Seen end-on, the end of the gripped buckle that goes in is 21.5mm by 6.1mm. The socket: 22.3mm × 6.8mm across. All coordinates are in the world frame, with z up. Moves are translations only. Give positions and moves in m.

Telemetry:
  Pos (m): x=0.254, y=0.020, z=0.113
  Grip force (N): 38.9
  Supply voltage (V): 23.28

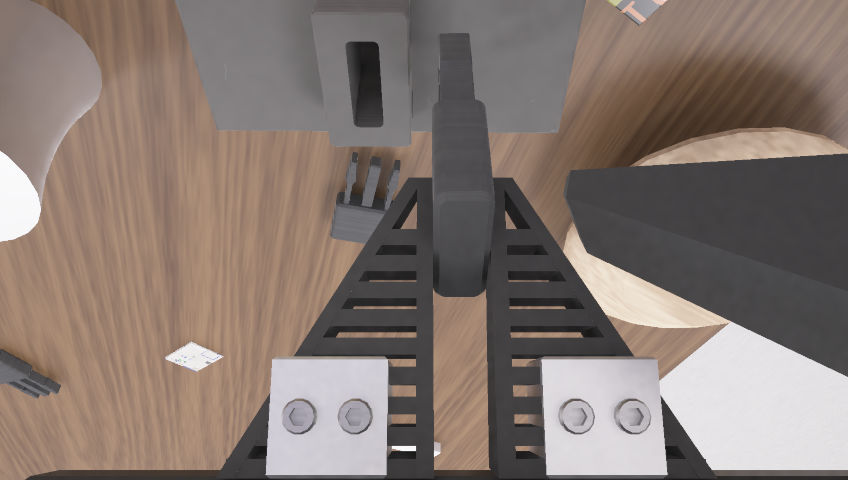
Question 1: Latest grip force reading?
38.9 N
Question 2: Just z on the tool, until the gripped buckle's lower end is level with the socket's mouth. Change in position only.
x=0.000, y=0.000, z=-0.003
